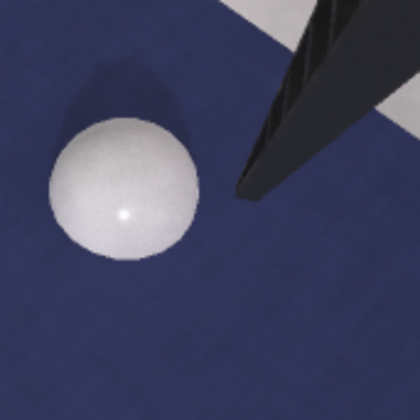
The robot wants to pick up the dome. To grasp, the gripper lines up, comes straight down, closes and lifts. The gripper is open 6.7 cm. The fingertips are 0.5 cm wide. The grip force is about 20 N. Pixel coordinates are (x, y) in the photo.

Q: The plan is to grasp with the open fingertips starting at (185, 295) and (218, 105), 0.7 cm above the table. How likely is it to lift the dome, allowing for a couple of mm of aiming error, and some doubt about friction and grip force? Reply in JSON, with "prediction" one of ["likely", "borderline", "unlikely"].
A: {"prediction": "unlikely"}
